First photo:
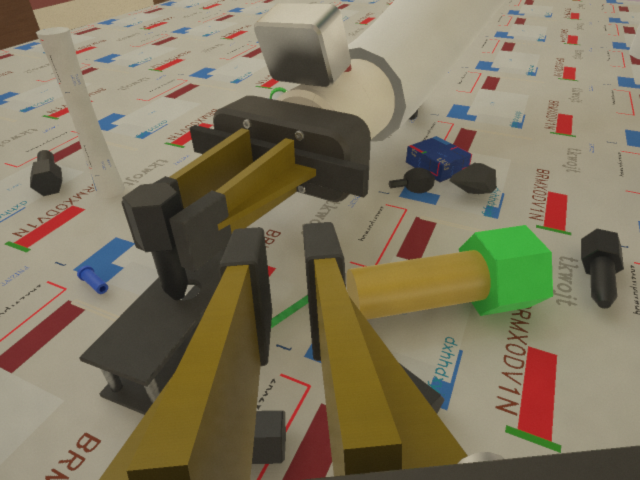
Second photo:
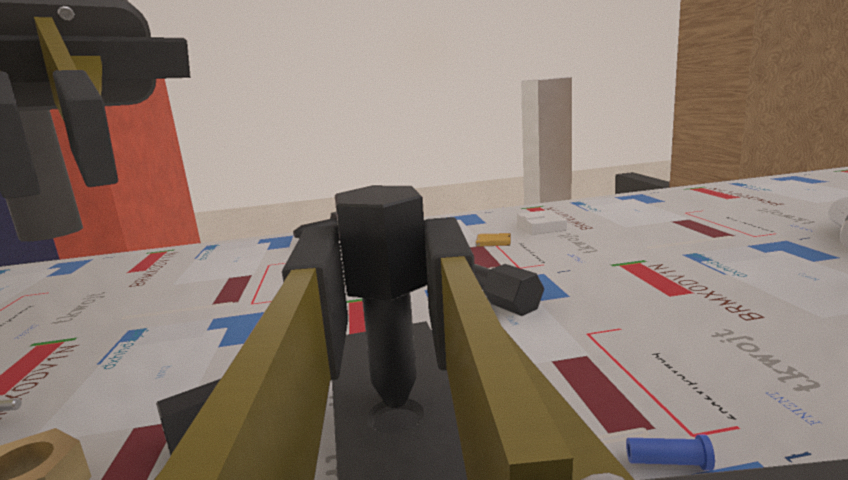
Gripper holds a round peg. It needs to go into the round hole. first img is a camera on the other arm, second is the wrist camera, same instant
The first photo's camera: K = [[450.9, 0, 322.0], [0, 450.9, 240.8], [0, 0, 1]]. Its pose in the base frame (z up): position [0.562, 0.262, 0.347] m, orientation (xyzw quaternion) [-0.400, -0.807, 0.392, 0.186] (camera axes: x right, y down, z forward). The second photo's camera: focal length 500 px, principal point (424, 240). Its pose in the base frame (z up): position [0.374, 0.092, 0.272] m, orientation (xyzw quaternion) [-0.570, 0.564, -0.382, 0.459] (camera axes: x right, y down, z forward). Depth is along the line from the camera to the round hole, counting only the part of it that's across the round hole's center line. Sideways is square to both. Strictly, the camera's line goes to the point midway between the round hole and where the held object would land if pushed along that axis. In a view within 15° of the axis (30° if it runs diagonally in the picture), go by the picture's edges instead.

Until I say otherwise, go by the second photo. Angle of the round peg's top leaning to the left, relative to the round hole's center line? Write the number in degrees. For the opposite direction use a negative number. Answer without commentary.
-1
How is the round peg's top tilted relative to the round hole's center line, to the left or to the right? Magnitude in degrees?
Right, 1 degree
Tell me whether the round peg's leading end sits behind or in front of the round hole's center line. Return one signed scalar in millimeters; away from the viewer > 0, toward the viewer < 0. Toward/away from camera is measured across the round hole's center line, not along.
5
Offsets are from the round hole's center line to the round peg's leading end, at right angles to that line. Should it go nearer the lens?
Yes
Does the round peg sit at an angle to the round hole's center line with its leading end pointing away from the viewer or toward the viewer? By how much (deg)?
Away, 2 degrees
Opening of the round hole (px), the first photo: (186, 289)
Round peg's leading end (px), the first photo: (178, 296)
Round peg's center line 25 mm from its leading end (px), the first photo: (166, 254)
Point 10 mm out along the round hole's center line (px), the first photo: (182, 274)
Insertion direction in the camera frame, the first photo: [0.01, 0.78, 0.62]
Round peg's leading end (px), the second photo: (395, 401)
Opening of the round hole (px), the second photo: (395, 414)
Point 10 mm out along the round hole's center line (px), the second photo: (391, 379)
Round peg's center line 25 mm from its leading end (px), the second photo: (388, 315)
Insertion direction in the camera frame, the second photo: [0.08, 0.95, 0.29]
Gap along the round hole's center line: 0 mm
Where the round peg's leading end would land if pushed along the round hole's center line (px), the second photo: (395, 401)
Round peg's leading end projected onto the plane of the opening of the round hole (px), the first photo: (178, 296)
